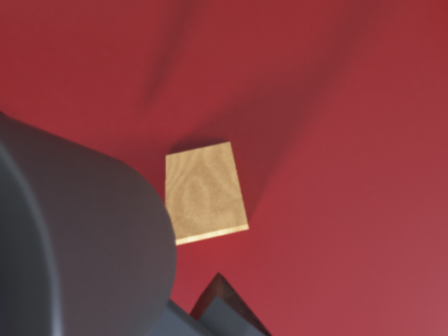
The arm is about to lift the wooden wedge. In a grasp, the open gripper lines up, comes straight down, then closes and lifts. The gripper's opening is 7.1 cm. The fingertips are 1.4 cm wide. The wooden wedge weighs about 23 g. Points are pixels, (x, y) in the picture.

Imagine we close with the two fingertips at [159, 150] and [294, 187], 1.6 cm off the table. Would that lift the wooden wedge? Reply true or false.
false
